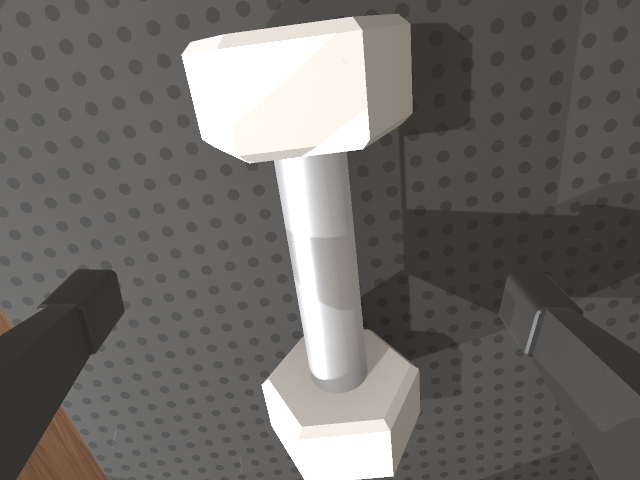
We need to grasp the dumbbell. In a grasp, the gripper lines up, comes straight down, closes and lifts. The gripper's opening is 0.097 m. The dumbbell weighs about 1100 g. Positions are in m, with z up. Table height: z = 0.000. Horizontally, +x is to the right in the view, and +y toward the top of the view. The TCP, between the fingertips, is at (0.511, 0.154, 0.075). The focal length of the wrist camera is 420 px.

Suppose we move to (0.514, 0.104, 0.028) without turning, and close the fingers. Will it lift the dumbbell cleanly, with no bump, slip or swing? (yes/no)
no
